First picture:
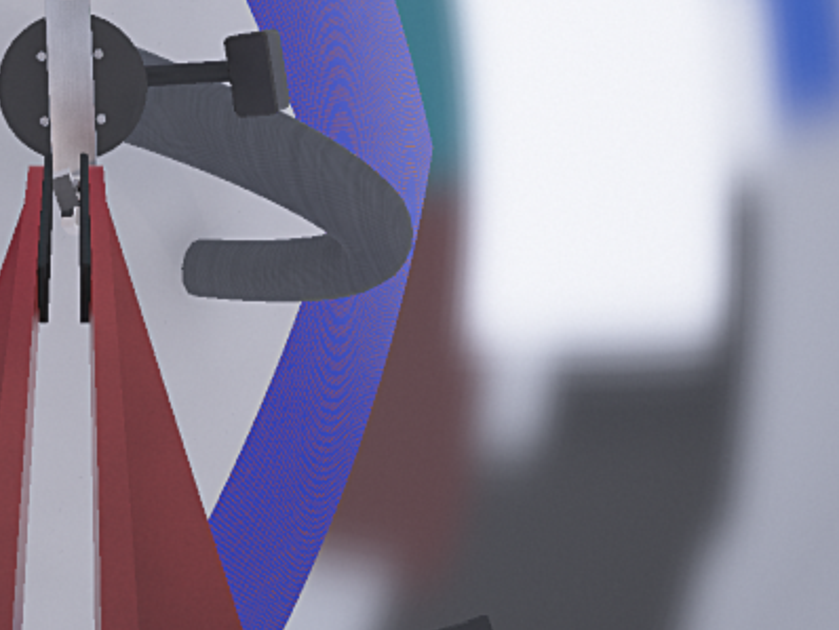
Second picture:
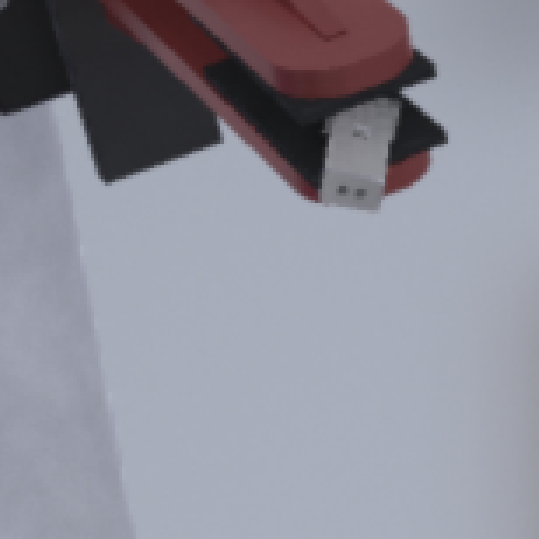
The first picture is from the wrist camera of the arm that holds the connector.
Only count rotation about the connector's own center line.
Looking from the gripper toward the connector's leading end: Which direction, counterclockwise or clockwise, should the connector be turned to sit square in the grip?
Clockwise
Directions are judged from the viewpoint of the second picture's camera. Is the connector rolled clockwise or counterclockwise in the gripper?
Clockwise
